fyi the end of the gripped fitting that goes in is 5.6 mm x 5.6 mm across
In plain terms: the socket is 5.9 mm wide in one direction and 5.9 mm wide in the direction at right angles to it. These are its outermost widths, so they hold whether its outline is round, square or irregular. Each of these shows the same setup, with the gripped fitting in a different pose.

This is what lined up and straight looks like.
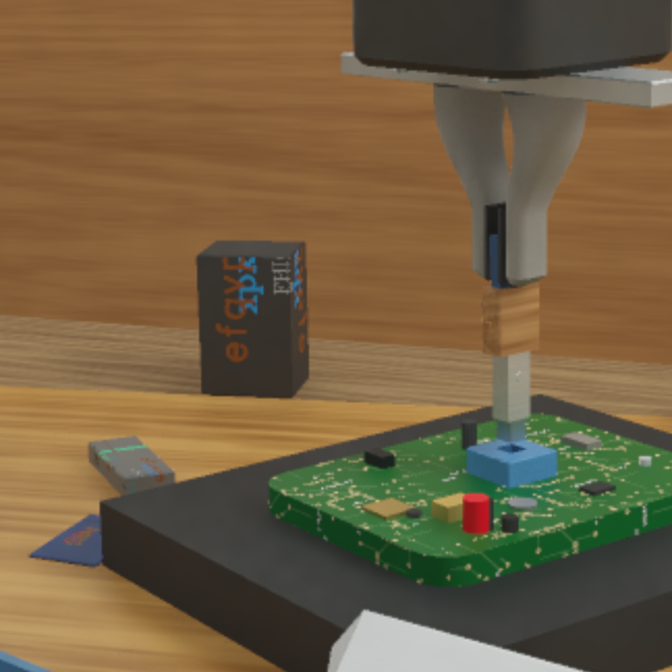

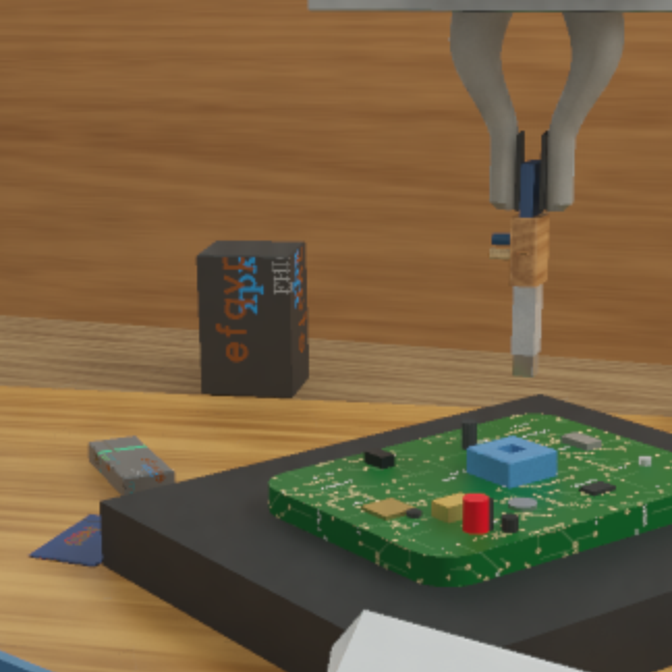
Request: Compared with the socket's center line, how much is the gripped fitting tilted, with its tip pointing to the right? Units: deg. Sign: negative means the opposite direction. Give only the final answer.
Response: -2
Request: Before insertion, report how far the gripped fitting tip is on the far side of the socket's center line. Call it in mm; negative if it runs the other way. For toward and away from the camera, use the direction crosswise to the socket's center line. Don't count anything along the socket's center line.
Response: -3
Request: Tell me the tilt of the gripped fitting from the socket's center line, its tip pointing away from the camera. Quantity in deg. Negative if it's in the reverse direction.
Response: -4
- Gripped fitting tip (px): (525, 375)
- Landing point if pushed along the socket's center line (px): (525, 453)
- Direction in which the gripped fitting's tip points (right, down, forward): [0.00, 0.99, 0.16]

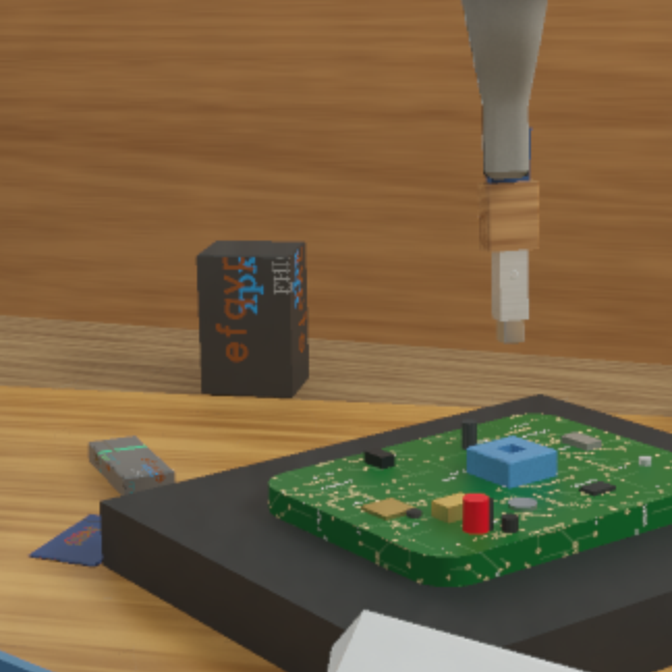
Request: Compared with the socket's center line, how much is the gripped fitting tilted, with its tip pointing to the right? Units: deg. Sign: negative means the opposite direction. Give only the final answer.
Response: 1
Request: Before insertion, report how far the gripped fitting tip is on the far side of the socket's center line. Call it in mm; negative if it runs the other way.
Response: 0
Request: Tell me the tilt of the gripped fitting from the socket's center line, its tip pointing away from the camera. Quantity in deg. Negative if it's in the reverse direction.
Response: -4
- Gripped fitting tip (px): (510, 341)
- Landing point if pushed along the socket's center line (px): (511, 448)
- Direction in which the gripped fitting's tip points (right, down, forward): [0.05, 0.99, 0.14]

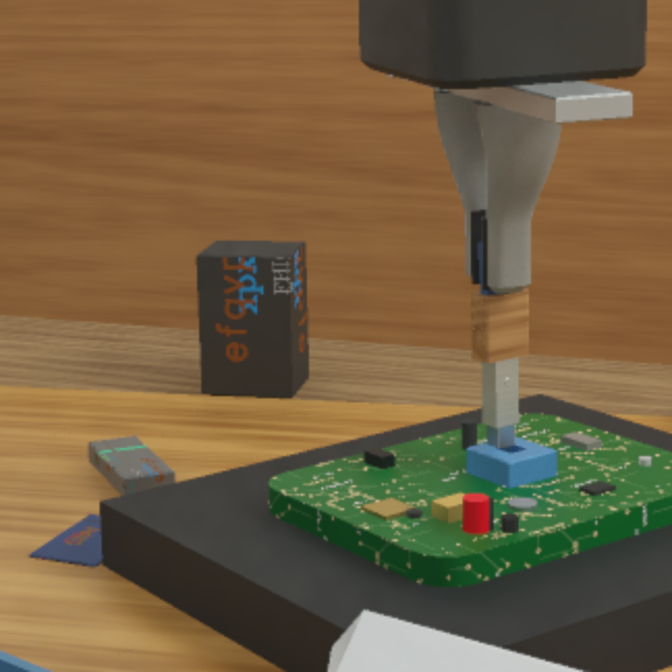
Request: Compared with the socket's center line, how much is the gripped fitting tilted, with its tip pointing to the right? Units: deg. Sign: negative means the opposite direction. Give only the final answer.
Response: 0
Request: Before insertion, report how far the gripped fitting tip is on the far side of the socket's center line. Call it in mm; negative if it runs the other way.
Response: 3
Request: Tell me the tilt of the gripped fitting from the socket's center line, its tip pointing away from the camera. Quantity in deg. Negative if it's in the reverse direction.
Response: 0
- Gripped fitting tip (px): (500, 444)
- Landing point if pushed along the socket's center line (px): (500, 445)
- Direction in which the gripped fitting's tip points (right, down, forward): [0.05, 0.98, 0.21]

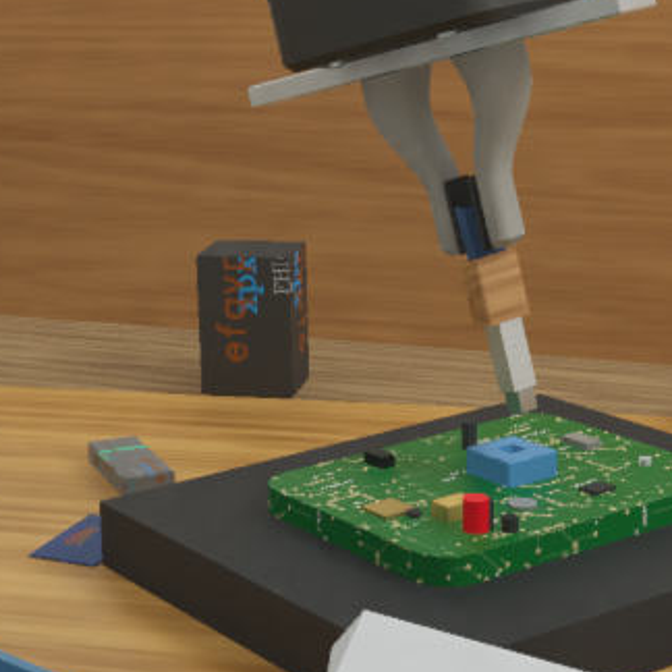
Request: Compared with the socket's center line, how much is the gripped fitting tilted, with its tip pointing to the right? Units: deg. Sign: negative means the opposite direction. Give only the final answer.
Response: 13
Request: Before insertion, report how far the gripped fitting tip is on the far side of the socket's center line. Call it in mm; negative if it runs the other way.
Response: -3
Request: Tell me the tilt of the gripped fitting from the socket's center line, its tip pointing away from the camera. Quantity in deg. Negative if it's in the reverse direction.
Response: -7
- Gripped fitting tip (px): (523, 410)
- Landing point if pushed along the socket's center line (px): (523, 452)
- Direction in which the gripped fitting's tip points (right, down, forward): [0.24, 0.97, 0.05]

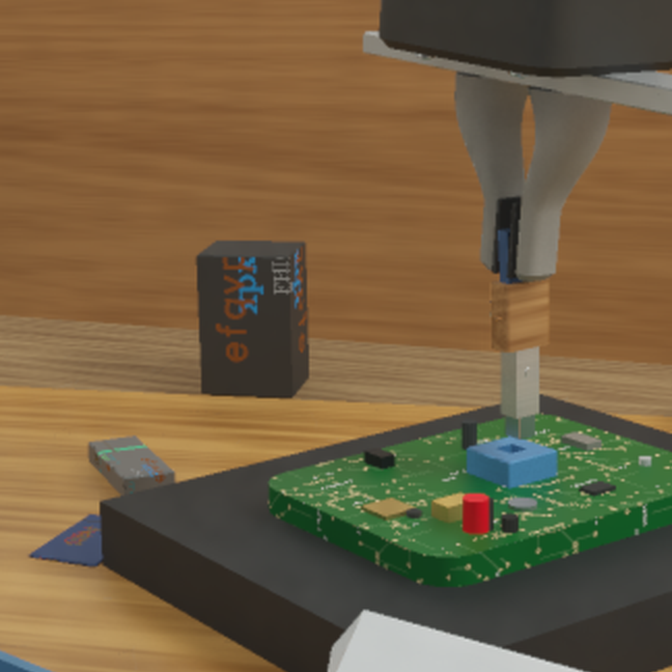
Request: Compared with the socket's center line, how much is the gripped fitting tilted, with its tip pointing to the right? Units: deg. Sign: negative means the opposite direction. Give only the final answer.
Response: 0
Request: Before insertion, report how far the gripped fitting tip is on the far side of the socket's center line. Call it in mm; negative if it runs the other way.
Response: -3
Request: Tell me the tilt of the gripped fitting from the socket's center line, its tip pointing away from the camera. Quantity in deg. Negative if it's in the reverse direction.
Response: 0
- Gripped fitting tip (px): (520, 435)
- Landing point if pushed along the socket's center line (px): (520, 452)
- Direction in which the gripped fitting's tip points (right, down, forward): [0.05, 0.98, 0.21]
